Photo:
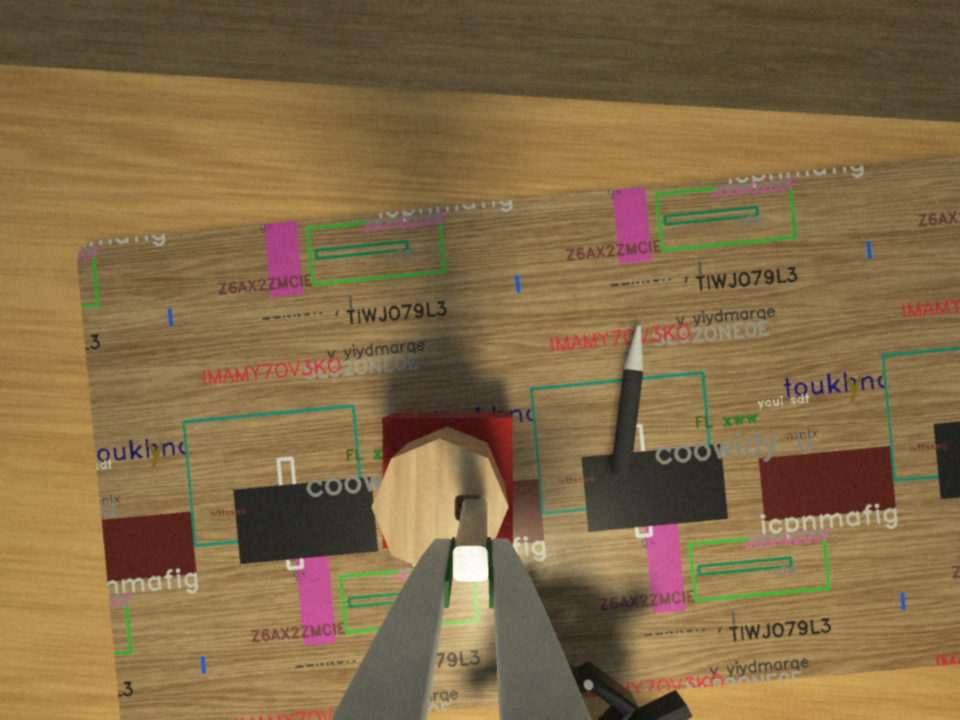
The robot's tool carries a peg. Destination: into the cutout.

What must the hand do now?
Shift the peg 3.6 mm left and 0.6 mm away from the camera. Then push it straight in.

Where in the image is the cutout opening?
(467, 508)

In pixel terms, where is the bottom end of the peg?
(475, 511)

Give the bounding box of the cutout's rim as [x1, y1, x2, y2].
[454, 494, 481, 521]

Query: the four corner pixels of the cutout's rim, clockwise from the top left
(454, 494), (480, 494), (481, 521), (454, 521)

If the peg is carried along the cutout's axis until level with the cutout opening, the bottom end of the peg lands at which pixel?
(475, 507)

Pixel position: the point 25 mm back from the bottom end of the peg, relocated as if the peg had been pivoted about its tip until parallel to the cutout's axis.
(474, 530)

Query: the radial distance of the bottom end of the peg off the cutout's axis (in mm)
3.7 mm
